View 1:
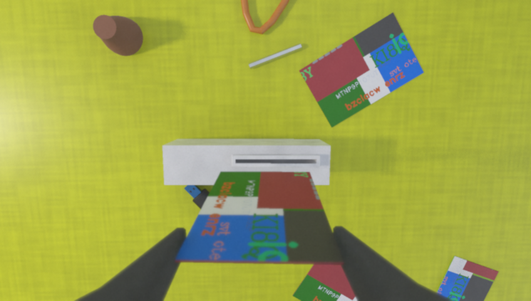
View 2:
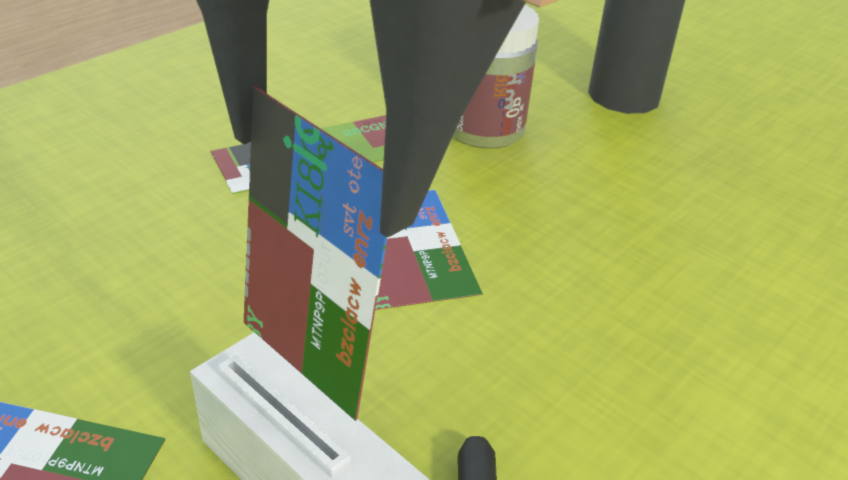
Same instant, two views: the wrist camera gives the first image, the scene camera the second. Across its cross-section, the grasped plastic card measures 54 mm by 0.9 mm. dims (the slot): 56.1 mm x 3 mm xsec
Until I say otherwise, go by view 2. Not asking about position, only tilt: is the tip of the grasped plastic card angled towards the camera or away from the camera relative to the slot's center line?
towards
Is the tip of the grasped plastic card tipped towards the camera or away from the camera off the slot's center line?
towards
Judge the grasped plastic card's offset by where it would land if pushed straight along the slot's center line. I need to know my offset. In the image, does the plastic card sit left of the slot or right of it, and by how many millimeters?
Right of it, 6.3 mm
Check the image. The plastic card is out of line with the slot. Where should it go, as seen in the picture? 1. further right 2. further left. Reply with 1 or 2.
2
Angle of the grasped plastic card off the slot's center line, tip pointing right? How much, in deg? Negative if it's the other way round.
-7
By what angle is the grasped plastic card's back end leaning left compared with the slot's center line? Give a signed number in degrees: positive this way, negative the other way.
-7
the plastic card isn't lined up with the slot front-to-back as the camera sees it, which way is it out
forward, toward the camera
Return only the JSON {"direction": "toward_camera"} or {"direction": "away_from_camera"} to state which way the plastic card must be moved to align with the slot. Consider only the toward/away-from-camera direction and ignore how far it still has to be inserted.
{"direction": "away_from_camera"}
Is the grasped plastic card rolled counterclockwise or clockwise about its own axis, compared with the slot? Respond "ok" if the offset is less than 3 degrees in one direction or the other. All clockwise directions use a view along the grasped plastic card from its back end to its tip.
ok
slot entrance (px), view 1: [276, 161]
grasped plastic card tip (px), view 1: [264, 172]
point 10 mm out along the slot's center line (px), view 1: [277, 164]
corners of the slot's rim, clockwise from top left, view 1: [235, 159], [316, 159], [316, 163], [235, 163]
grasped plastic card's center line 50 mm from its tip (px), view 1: [262, 210]
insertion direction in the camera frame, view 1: [-0.01, -0.14, 0.99]
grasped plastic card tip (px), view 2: [297, 369]
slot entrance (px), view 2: [280, 408]
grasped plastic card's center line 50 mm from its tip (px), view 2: [309, 242]
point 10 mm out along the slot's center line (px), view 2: [278, 388]
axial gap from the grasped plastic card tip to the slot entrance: 24.0 mm
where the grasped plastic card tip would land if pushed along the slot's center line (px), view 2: [300, 418]
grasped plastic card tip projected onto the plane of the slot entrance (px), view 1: [264, 164]
